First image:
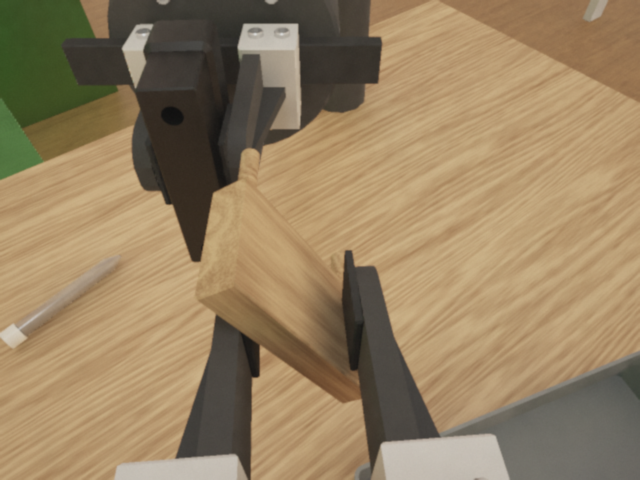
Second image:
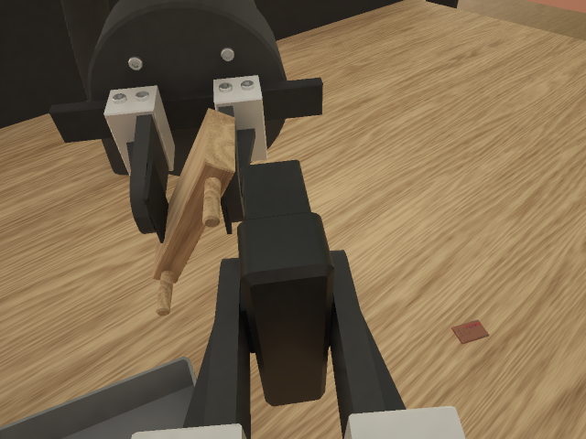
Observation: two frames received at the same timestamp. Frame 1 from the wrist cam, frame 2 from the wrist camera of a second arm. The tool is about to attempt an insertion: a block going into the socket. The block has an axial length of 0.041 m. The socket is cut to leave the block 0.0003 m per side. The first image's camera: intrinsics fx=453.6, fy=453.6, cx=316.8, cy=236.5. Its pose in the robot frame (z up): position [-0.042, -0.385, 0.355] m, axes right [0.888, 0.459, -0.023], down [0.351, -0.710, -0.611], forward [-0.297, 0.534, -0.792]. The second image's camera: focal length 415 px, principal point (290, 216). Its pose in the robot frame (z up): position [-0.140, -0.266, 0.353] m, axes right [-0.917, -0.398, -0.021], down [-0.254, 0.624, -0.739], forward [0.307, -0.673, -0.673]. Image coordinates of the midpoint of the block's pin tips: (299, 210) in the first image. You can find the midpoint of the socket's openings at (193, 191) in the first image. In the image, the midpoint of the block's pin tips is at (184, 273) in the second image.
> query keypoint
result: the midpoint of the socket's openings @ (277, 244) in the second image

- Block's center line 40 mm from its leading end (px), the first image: (299, 352)
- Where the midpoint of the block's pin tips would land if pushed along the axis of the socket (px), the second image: (183, 275)
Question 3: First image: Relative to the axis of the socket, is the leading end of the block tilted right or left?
Right
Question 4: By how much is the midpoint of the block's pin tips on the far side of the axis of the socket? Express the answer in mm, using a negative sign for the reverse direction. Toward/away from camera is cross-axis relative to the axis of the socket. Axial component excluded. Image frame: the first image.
+3.7
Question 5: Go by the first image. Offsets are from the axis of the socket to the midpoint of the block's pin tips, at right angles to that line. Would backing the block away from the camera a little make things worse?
Yes
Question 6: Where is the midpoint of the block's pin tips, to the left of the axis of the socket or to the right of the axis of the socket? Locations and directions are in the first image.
Right
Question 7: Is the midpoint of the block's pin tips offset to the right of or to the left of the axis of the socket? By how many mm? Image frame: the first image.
Right, 26.4 mm
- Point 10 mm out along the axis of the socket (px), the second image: (273, 216)
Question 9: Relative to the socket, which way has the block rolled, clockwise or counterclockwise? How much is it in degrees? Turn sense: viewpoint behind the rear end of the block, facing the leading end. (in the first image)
Counterclockwise, 29.3 degrees
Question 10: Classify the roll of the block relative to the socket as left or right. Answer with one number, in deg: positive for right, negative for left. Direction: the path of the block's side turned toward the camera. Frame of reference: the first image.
-29.3
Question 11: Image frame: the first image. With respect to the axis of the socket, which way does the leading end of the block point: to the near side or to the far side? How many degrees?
Near side, 0.8 degrees
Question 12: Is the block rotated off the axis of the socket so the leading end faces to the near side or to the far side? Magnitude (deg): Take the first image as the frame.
Near side, 0.8 degrees
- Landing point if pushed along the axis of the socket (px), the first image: (299, 209)
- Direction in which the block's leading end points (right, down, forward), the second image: [0.10, 0.72, -0.69]
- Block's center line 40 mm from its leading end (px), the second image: (193, 176)
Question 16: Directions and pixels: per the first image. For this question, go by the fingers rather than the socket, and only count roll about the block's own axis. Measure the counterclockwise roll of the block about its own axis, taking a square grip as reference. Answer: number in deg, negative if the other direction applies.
+29.3
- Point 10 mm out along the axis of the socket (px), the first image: (188, 220)
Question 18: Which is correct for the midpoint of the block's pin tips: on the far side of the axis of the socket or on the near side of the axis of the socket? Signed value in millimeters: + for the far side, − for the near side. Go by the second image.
+10.6
